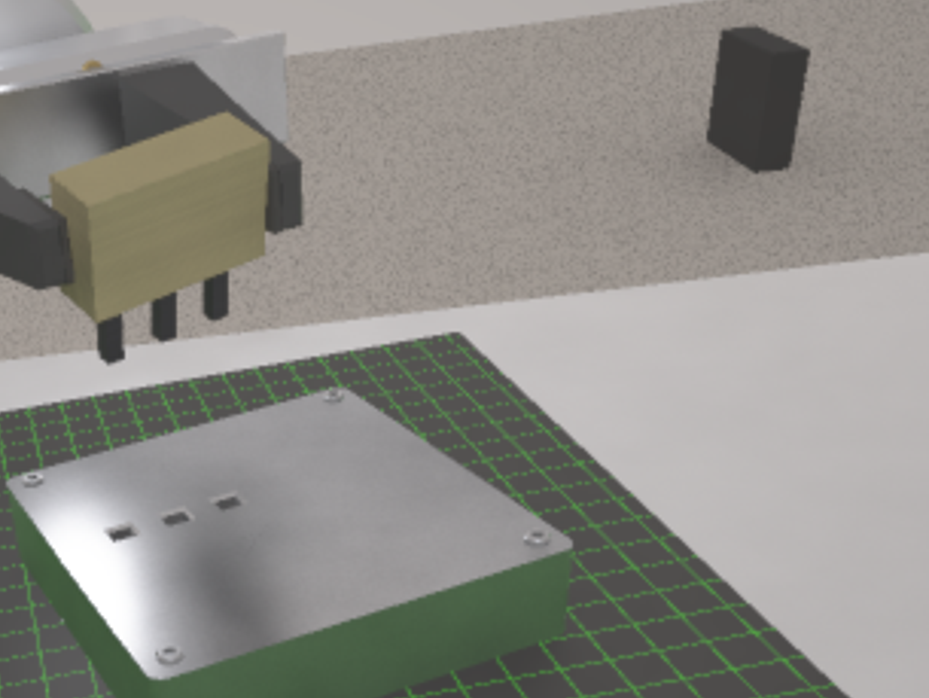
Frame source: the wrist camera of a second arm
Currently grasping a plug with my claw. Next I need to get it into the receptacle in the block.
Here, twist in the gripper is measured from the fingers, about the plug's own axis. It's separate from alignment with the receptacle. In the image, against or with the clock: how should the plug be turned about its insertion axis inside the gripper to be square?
with the clock
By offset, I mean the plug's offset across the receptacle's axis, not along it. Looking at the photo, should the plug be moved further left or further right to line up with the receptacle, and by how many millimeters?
Further left, 1.4 mm
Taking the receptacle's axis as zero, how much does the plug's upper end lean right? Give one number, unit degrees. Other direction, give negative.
4
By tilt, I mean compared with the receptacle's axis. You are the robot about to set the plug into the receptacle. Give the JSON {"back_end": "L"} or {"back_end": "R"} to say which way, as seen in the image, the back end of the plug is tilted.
{"back_end": "R"}
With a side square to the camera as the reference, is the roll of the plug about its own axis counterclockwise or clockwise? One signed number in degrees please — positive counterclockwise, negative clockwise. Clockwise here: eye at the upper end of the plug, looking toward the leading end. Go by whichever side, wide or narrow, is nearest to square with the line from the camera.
33
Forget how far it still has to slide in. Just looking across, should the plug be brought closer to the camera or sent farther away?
closer
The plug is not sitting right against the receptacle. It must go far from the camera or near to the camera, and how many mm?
Near to the camera, by 4.1 mm.
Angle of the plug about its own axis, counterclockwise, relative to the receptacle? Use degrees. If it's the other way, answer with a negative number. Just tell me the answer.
10
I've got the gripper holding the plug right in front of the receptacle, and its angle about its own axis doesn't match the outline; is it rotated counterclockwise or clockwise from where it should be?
It's rotated 10° counterclockwise from where it should be.
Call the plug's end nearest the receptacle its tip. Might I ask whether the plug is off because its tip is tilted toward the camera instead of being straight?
No
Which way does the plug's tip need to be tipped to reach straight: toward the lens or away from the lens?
Toward the lens, by 14°.
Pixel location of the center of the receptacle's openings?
(176, 516)
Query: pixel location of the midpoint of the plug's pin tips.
(164, 335)
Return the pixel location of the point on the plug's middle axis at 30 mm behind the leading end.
(161, 189)
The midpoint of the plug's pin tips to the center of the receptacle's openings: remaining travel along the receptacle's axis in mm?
37.0 mm
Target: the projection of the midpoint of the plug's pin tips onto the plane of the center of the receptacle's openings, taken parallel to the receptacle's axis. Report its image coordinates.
(181, 506)
